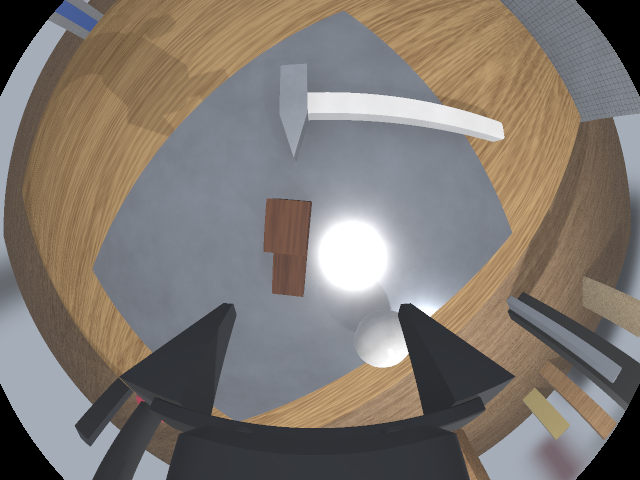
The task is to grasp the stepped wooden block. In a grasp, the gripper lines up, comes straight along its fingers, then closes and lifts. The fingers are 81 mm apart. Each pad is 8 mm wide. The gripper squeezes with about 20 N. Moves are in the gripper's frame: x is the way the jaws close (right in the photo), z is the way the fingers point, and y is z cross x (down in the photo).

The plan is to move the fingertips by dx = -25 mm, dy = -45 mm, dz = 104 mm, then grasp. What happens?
The fingers miss it, and close on air.

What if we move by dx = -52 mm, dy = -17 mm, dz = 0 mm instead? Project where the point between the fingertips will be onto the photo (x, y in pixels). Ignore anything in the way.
[205, 280]

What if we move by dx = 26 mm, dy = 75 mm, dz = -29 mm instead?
[357, 418]
